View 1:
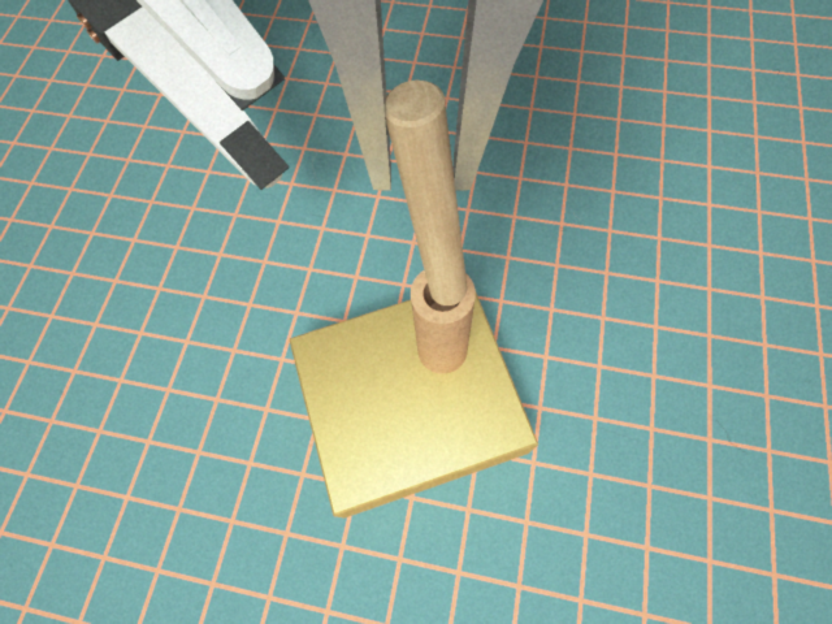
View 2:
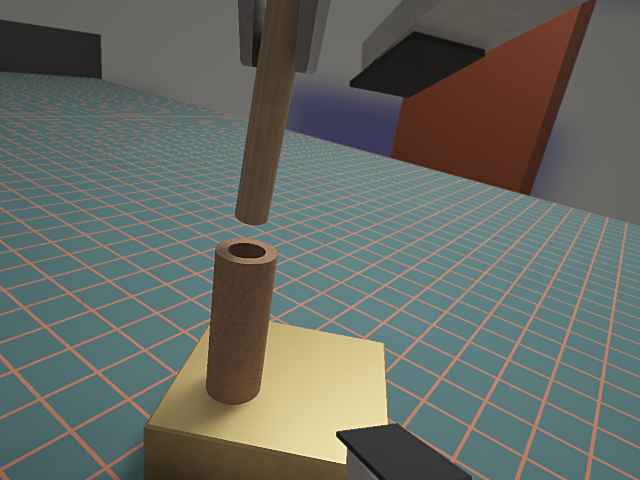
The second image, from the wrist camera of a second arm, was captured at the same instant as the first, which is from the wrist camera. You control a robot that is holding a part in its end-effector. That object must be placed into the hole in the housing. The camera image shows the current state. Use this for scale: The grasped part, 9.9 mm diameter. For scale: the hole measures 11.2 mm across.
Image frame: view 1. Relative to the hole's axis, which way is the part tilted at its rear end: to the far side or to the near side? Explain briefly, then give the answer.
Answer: If it were straight, the part would be seen about 25° from end-on
It's seen about 28° from end-on
Its rear end leans 28 - 25 = 3° to the far side, so its tip points to the near side
So: far side
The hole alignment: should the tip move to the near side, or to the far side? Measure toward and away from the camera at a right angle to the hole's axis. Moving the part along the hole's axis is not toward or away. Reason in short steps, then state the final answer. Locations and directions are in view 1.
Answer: View 1: tip at [448, 289], hole at [442, 293]
View 2: tip at [251, 218], hole at [247, 250]
Let g be the gap along the axis, d the offset away from view 1's camera, and s the offset to the right in view 1
s ≈ 1.6 mm
In view 1 it looks 0.9 mm out along the axis: 0.41 g + 0.91 d - 0.01 s = 0.9
In view 2 it looks 9.5 mm out along the axis: 0.91 g - 0.35 d + 0.22 s = 9.5
Solving: g = 8.9 mm, d = -3.0 mm
So: far side
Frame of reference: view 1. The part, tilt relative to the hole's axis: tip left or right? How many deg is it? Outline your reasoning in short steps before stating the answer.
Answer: Tip at [448, 289]
50 mm back along its center line: [425, 164]
If it were straight, that would be at [452, 172]
The difference has a component of 27.3 px left
At about 5.54 px/mm, that's 27.3 / 5.54 = 4.9 mm
Its rear end leans asin(4.9 / 50) = 6° that way, so its tip points right
So: 6° right
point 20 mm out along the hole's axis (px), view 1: [443, 260]
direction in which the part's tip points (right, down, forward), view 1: [0.14, 0.42, 0.90]
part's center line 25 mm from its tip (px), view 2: [265, 136]
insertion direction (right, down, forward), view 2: [-0.15, 0.92, 0.37]
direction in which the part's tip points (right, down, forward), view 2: [-0.22, 0.87, 0.44]
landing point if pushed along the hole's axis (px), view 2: [248, 246]
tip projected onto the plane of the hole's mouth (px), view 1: [448, 303]
